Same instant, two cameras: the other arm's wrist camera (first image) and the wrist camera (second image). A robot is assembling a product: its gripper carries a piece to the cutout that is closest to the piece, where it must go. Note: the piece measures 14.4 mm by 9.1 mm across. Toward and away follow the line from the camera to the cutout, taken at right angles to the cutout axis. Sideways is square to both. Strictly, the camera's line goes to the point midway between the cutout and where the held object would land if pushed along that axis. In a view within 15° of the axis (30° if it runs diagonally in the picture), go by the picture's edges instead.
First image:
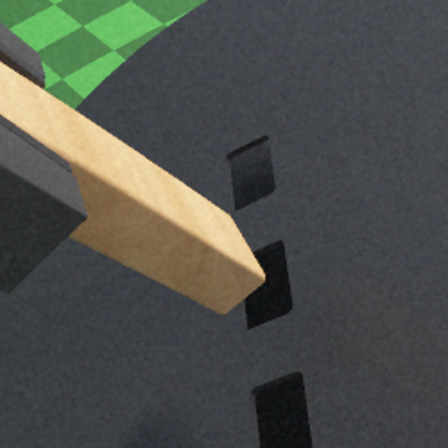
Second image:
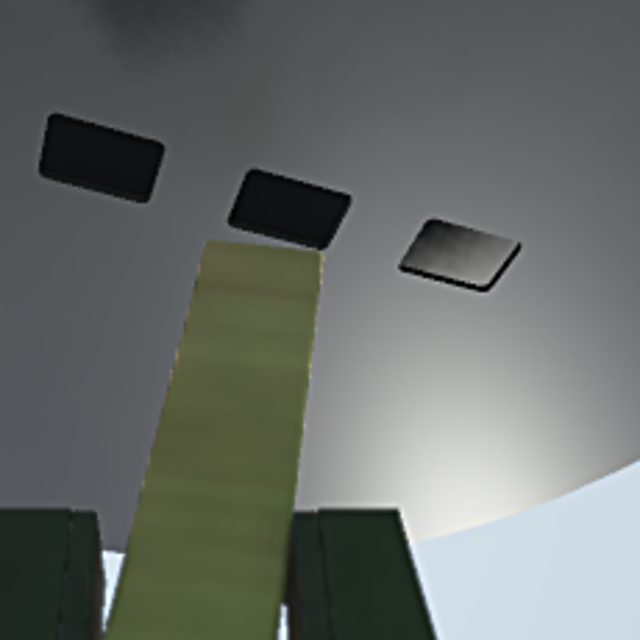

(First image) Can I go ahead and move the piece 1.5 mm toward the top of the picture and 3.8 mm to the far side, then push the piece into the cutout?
No. Swing the piece's rear end 5° toward the top of the picture and 7° to the far side, pivoting on its tip. Twist it 17° clockwise, as seen from its rear end. Then make that move, and slide it straight in.
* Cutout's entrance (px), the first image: (263, 284)
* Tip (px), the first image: (224, 263)
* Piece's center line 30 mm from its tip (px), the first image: (92, 184)
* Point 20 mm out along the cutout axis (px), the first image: (192, 224)
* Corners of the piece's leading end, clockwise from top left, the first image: (185, 249), (228, 212), (267, 279), (221, 317)
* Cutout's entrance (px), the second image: (289, 211)
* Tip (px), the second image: (261, 275)
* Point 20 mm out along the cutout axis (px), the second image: (297, 315)
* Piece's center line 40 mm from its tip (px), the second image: (213, 536)
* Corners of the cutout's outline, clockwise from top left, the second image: (248, 166), (355, 196), (326, 252), (224, 225)
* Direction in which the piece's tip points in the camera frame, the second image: [0.16, -0.76, 0.63]
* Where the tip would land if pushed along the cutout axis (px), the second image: (258, 209)
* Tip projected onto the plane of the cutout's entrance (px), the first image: (270, 302)
